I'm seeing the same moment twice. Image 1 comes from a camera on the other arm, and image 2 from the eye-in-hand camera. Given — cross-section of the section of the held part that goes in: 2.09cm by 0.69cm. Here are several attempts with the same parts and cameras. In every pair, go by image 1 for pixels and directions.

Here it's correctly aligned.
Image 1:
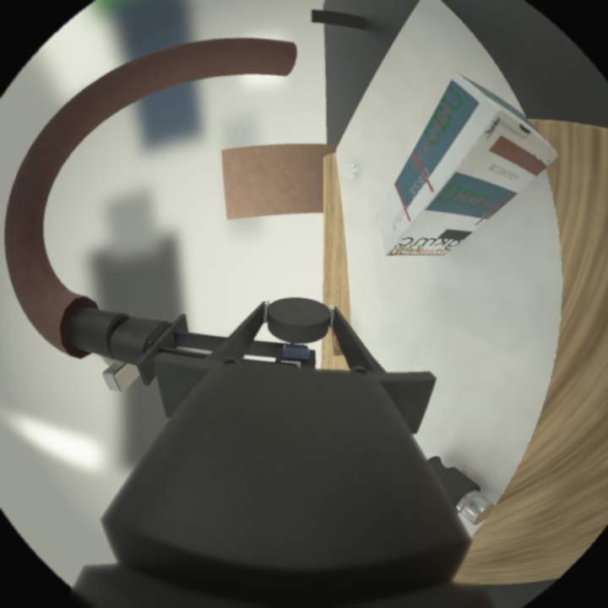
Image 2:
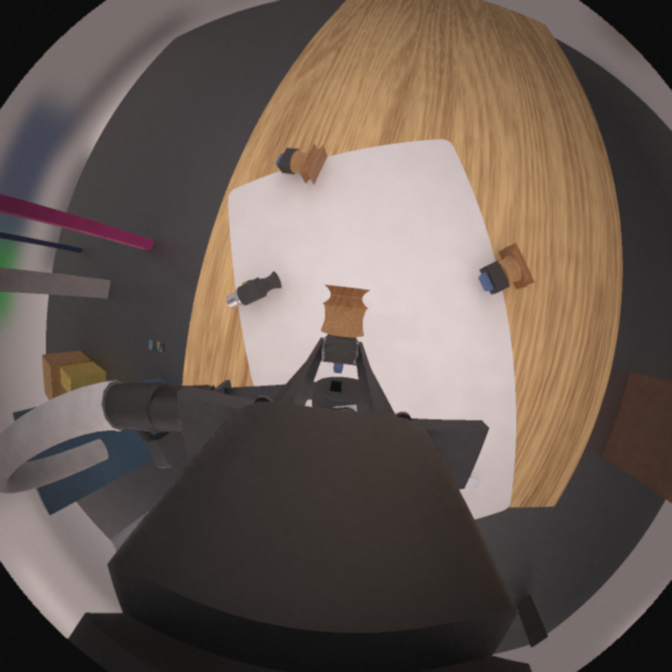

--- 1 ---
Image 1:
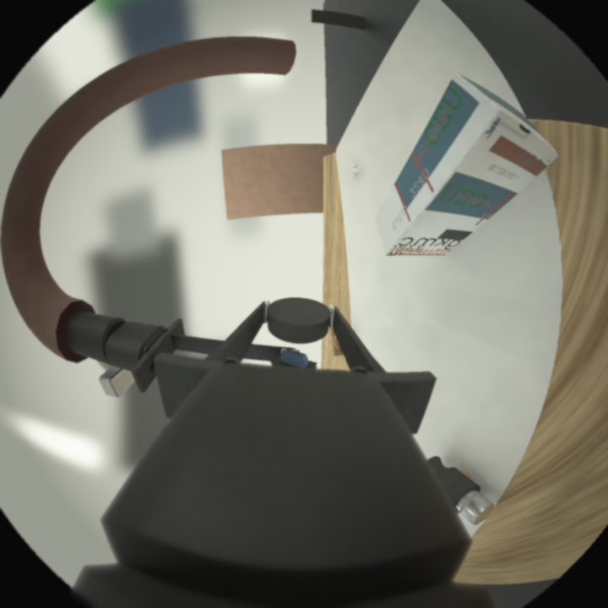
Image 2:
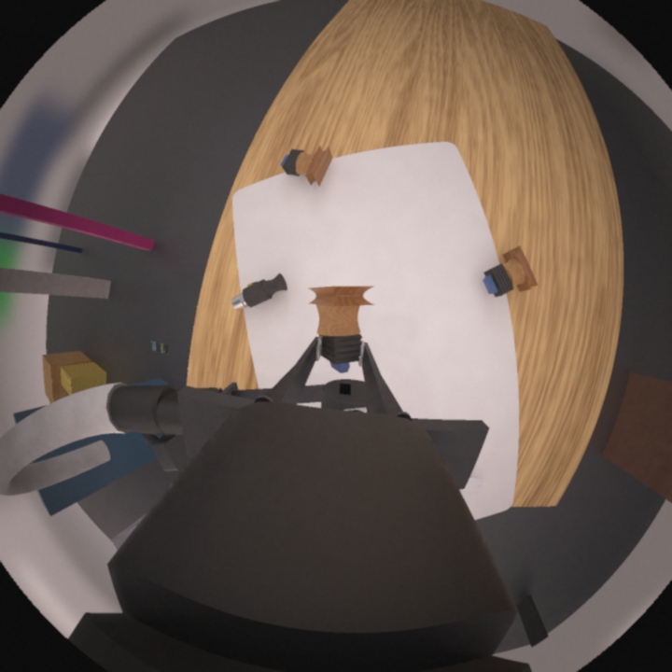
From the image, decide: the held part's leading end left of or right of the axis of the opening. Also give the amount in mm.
Left, 1.2 mm
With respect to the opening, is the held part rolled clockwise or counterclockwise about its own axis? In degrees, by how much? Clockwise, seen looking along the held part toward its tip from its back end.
Counterclockwise, 26 degrees
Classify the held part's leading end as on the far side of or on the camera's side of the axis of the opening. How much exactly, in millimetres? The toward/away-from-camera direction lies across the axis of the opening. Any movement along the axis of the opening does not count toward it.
Camera's side, 6.1 mm
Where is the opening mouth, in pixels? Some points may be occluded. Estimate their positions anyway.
x=297, y=332
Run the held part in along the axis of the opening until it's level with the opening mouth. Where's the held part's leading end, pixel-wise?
x=295, y=336
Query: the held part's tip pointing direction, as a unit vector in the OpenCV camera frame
[0.08, -0.96, -0.28]
